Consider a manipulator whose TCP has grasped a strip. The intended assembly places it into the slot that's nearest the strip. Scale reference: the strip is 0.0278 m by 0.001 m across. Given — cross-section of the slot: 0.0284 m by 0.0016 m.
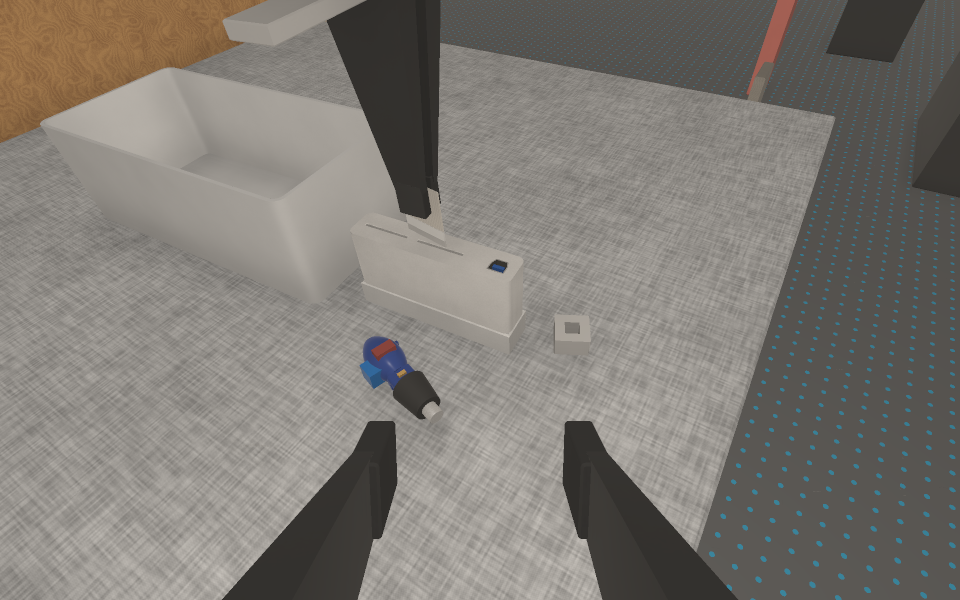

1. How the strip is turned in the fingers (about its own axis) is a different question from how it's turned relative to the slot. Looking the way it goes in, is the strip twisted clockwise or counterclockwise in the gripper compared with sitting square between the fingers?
It's twisted clockwise in the gripper.
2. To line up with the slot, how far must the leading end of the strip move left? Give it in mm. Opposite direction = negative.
-5.9
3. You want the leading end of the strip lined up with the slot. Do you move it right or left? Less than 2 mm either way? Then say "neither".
Right
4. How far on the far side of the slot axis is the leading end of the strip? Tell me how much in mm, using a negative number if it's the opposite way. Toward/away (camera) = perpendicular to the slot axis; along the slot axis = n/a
3.8
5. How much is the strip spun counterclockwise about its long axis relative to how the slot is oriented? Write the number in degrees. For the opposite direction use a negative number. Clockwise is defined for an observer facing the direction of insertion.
-12
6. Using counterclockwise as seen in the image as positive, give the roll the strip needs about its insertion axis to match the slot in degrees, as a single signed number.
12
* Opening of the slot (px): [439, 247]
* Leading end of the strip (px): [427, 237]
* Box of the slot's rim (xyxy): [416, 239, 463, 255]
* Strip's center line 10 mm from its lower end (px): [424, 222]
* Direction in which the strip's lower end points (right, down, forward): [0.07, 0.70, 0.72]
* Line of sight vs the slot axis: 51°
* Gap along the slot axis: 5.0 mm
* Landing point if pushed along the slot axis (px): [428, 244]
